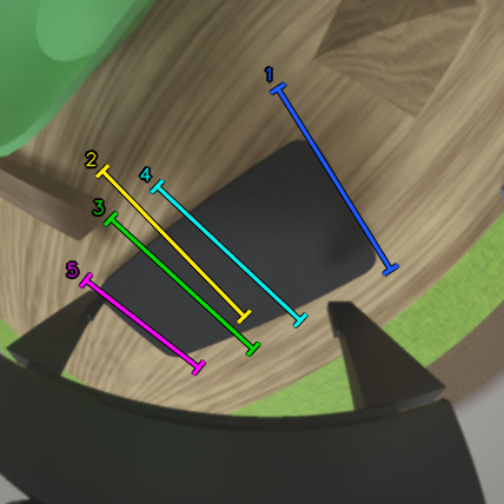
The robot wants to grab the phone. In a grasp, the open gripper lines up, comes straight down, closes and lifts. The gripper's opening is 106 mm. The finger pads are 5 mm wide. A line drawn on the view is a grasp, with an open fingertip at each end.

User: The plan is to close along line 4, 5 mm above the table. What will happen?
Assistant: It's held firmly, and lifts cleanly.
